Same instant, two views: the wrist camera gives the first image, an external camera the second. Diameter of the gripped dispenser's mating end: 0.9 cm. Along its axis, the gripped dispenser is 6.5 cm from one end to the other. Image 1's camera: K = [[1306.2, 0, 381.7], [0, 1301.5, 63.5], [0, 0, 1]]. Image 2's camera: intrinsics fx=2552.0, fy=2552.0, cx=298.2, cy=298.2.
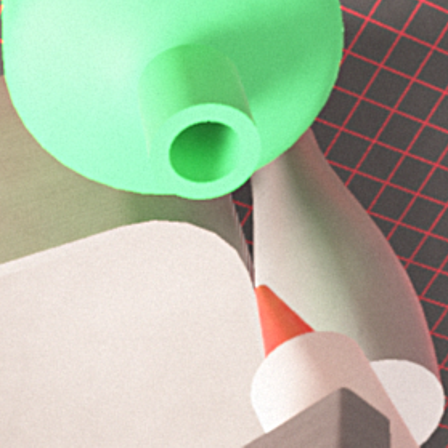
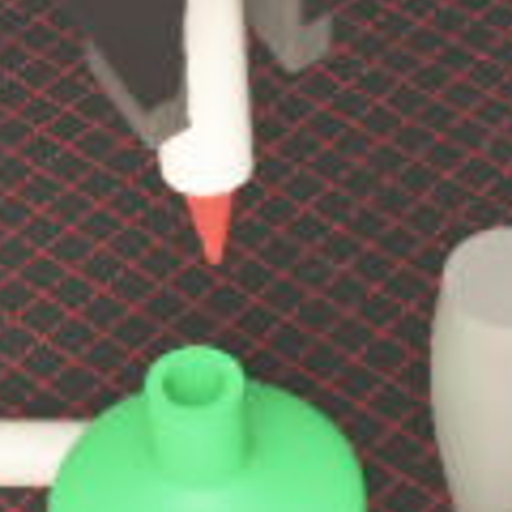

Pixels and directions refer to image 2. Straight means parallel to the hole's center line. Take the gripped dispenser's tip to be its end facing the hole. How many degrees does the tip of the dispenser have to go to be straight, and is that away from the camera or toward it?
8°, away from the camera
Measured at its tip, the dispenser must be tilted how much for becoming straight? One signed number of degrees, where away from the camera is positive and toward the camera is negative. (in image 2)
+8°
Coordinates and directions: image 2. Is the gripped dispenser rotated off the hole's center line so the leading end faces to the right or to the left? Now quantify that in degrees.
left, 1°
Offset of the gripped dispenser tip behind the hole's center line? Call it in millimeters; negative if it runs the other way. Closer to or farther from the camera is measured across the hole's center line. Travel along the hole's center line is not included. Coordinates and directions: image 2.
1.8
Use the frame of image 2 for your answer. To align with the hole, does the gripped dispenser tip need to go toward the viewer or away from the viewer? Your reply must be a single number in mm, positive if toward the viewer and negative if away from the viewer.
1.8
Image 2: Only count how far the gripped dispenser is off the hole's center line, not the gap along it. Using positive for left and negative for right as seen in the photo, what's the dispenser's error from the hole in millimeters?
-5.1 mm
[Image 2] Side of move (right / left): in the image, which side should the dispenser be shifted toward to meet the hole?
Left
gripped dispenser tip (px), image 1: (261, 289)
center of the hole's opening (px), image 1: (205, 152)
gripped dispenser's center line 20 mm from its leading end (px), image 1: (314, 390)
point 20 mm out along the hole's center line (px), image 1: (227, 234)
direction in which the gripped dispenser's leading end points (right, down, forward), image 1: [-0.38, -0.44, 0.82]
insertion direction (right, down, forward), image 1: [-0.26, -0.48, 0.84]
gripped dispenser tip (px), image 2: (214, 259)
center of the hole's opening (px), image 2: (194, 383)
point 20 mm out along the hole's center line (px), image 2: (185, 299)
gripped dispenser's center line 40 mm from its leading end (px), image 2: (198, 44)
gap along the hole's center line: 26.6 mm
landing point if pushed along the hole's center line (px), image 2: (224, 372)
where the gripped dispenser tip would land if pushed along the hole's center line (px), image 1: (228, 174)
